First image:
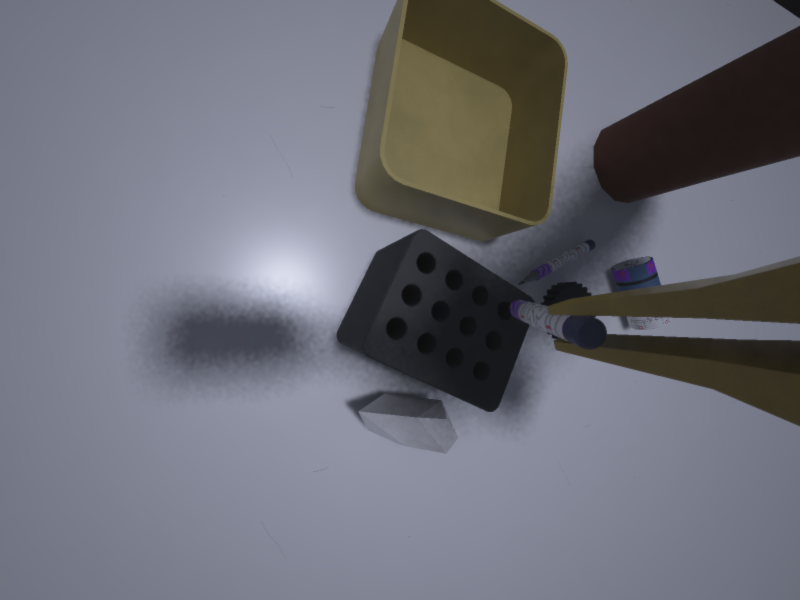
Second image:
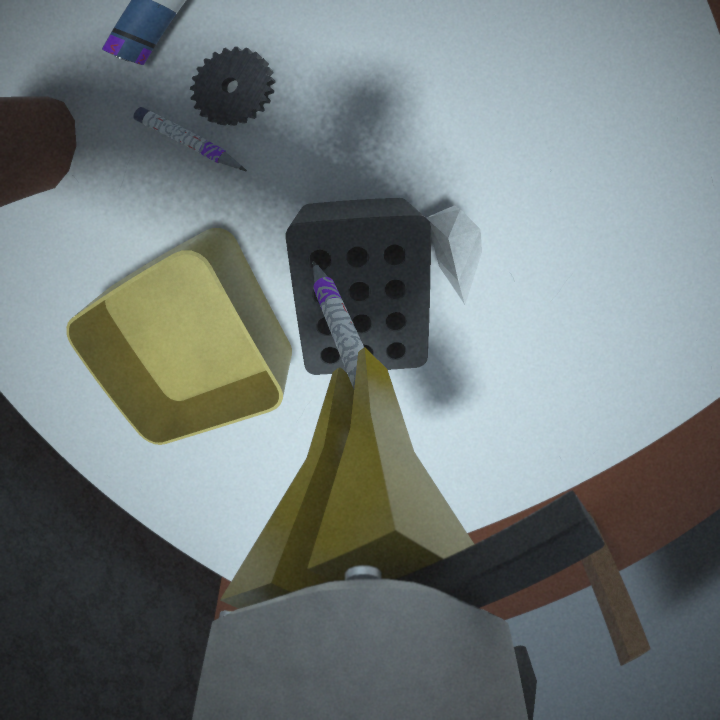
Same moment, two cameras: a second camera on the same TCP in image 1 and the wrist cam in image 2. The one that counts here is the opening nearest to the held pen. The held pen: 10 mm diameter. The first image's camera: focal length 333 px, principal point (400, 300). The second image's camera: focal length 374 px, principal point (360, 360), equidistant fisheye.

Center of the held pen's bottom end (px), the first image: (509, 305)
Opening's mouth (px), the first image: (505, 310)
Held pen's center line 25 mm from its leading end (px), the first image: (522, 310)
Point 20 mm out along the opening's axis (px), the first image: (530, 310)
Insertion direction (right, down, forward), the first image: [-0.37, 0.02, 0.93]
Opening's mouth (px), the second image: (319, 260)
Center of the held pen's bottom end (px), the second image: (313, 261)
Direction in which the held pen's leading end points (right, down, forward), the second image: [-0.33, -0.74, 0.58]
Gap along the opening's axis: 1.5 mm
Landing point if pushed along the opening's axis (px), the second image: (313, 261)
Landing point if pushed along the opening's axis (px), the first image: (507, 305)

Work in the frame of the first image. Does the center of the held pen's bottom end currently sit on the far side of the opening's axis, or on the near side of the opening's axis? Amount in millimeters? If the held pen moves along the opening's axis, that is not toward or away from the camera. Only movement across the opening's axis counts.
1.3 mm to the far side

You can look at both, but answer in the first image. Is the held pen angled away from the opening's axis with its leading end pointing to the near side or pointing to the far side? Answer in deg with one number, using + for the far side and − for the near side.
24.8

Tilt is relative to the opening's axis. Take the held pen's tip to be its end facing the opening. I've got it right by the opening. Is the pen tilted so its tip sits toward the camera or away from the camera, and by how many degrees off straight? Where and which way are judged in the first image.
Tip away from the camera, 24.8°

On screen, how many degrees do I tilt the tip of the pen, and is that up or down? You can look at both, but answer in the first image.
5.7°, down

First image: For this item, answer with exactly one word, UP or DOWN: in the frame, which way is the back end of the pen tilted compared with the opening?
DOWN
